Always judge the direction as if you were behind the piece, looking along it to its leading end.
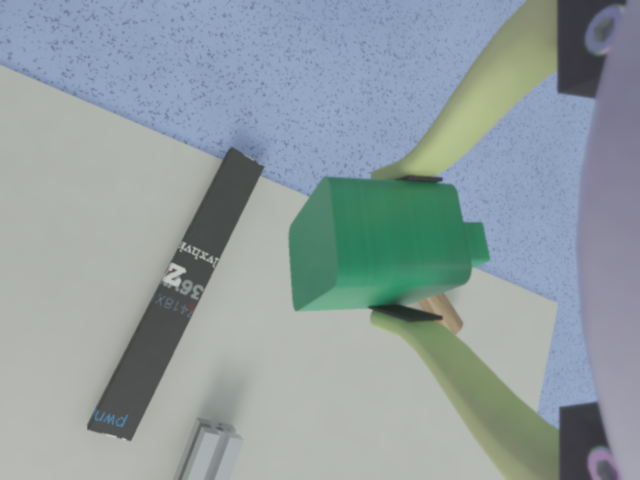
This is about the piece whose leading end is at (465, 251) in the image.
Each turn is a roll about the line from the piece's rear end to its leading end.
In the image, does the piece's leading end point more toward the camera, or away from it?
Away
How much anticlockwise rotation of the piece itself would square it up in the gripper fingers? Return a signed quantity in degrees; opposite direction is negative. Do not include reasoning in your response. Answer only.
-17
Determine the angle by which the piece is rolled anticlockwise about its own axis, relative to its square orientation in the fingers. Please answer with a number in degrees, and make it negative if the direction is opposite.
17
